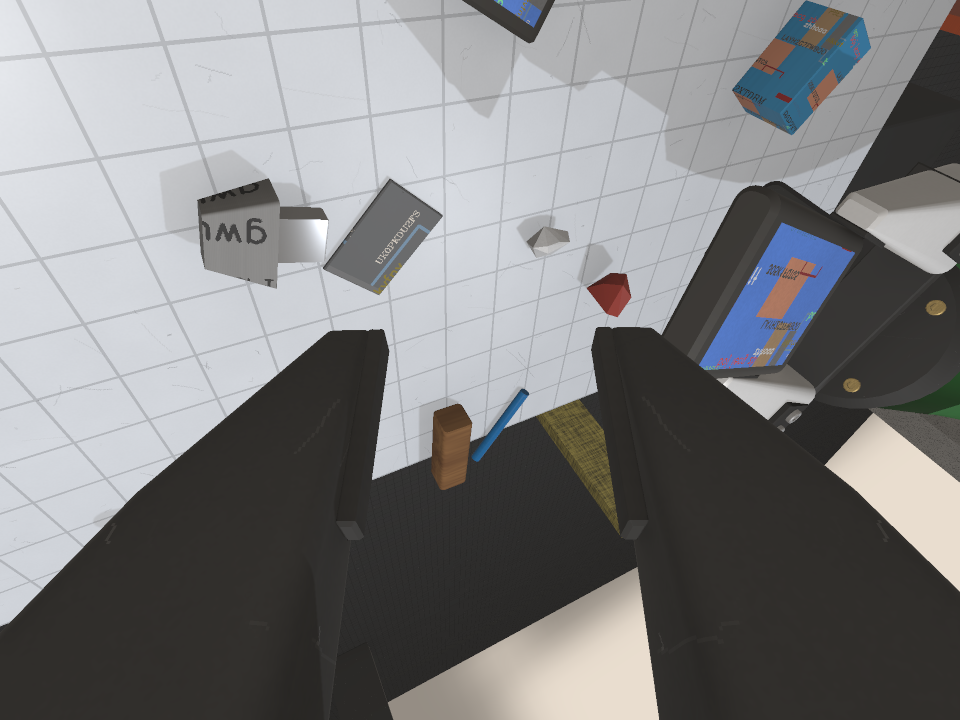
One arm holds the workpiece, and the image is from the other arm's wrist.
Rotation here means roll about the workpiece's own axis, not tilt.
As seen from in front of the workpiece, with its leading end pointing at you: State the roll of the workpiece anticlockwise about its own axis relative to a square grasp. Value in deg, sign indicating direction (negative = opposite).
10

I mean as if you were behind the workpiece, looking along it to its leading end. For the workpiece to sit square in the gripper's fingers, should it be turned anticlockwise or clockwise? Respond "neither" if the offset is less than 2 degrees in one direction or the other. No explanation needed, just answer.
anticlockwise

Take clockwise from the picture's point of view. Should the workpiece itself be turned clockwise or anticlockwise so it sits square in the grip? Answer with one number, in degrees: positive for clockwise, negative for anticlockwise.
10

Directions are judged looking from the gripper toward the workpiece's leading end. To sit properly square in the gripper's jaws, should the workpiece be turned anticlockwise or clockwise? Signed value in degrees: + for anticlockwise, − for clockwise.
10
